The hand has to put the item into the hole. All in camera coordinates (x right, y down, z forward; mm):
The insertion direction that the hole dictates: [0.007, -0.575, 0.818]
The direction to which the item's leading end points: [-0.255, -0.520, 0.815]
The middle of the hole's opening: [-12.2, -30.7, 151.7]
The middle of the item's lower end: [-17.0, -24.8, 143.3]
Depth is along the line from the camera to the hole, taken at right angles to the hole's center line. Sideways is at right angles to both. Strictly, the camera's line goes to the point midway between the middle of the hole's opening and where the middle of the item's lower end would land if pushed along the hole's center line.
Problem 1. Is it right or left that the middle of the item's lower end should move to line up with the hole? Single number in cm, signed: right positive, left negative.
0.5
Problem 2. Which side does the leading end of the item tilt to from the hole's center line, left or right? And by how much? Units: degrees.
14° left
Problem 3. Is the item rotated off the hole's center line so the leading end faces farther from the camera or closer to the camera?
Farther
